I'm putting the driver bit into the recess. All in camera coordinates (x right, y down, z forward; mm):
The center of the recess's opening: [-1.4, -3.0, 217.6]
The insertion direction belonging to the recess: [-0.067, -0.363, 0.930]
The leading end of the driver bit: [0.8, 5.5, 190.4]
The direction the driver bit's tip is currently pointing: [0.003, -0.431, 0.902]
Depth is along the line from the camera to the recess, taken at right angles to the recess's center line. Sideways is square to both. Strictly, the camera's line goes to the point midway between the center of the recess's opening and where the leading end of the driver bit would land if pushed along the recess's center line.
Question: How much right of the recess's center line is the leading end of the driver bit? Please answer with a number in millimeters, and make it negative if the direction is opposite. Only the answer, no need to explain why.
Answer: 0.6
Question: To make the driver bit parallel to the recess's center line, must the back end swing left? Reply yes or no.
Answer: no
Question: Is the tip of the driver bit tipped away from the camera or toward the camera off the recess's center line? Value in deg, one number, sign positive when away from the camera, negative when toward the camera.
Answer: -4
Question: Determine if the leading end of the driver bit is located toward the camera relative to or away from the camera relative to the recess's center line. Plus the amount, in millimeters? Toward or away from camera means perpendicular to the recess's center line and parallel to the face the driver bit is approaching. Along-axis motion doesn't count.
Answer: toward, 1.9 mm
